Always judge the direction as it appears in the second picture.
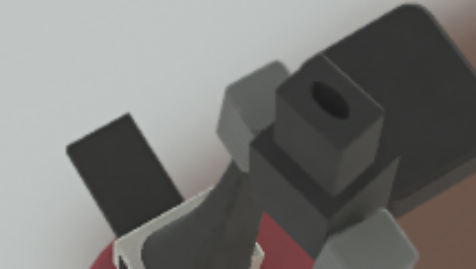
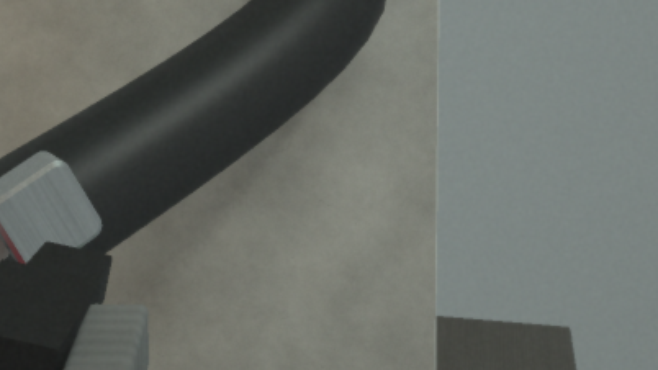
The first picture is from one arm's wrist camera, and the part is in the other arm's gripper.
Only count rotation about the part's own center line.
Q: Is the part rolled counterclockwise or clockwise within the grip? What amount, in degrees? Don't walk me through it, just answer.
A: clockwise, 11 degrees
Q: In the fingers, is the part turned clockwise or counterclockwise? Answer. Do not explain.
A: clockwise
